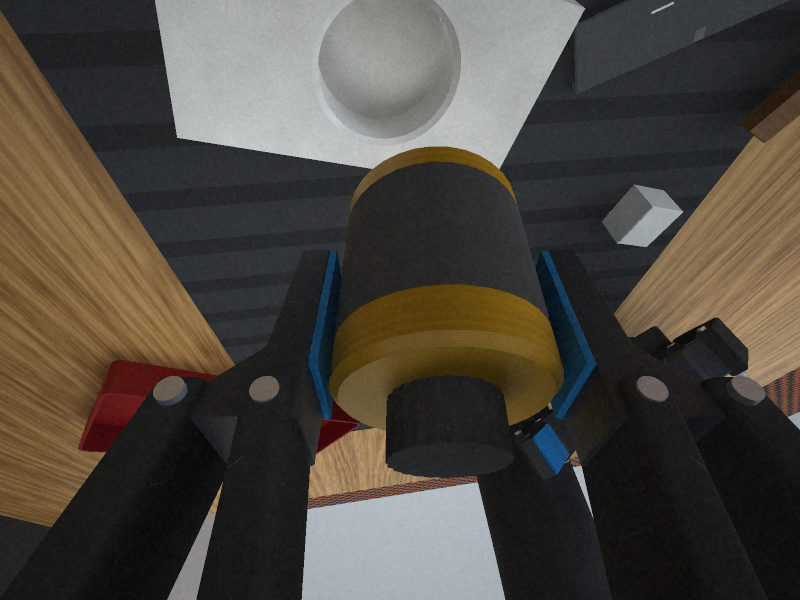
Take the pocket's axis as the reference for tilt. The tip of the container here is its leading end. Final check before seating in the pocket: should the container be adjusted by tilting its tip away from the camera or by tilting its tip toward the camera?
It should be adjusted by tilting its tip 3° toward the camera.
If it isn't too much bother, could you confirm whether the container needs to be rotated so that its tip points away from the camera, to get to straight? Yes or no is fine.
No
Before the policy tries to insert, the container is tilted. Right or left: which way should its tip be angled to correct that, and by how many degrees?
Left, 8 degrees
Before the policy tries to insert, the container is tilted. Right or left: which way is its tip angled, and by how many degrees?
Right, 8 degrees
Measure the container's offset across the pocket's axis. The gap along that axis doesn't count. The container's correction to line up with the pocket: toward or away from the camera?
Toward
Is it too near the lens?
No
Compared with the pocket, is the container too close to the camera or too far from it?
Too far
